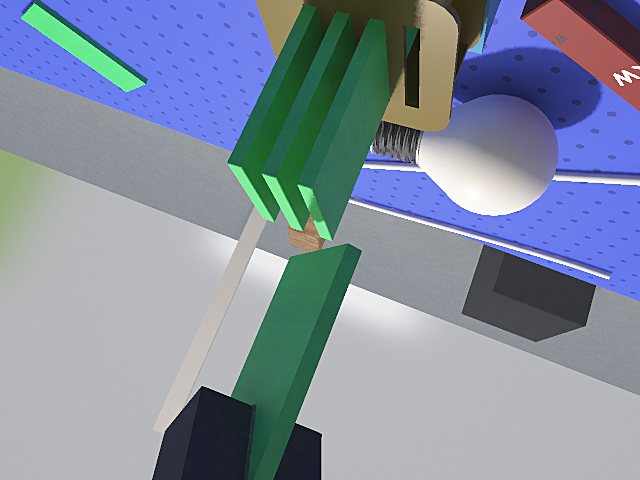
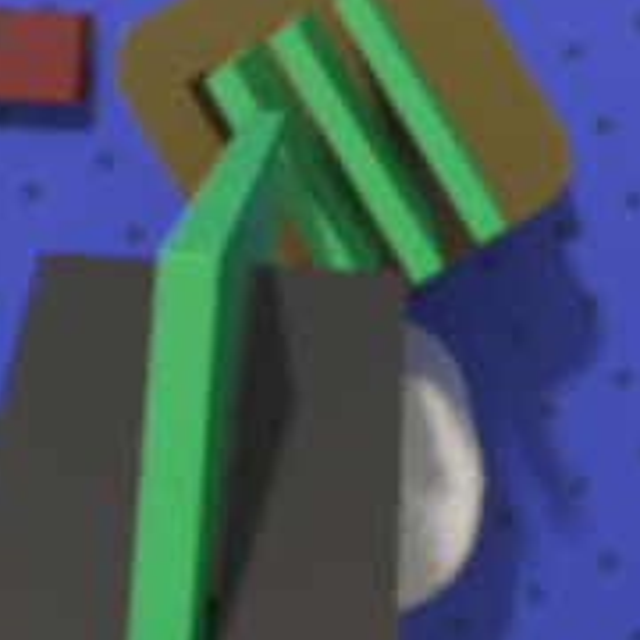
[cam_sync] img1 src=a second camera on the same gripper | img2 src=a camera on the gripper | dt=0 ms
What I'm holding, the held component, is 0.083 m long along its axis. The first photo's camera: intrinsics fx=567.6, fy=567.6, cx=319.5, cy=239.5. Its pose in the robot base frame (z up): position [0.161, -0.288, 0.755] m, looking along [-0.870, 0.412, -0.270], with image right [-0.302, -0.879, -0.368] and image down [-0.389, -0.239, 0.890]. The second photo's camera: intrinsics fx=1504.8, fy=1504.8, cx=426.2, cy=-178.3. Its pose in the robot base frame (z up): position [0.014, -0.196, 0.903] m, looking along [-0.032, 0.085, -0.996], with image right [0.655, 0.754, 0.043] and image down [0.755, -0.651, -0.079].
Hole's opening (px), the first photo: (411, 71)
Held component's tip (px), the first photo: (322, 253)
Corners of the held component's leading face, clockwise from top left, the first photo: (290, 256), (347, 242), (362, 250), (302, 262)
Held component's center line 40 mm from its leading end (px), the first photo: (259, 407)
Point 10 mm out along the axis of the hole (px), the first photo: (400, 100)
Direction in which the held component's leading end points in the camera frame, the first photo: [0.37, -0.89, 0.27]
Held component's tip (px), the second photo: (256, 263)
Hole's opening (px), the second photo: (255, 173)
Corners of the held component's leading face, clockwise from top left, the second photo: (251, 110), (284, 112), (262, 418), (228, 416)
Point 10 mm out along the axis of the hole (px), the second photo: (250, 184)
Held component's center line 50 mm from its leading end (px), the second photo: (216, 386)
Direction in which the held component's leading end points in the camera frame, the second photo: [-0.04, 0.08, 1.00]
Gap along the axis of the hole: 60.2 mm
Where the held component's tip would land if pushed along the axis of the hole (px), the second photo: (282, 182)
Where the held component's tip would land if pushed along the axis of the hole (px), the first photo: (401, 60)
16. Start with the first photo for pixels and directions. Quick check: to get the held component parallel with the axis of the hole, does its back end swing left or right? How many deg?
0 deg
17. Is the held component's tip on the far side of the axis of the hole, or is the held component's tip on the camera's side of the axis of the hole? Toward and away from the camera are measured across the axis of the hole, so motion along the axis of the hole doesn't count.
Camera's side
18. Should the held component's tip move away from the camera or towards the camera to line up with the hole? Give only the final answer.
Away
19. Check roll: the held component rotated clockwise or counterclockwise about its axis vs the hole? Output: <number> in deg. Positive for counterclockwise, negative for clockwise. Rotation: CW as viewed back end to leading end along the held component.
-35
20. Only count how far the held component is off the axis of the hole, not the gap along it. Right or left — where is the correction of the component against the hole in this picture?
Right
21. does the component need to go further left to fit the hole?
no
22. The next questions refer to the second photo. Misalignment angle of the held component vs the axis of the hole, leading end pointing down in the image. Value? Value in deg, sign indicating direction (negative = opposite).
0
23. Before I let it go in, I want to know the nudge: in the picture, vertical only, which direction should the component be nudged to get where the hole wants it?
Up
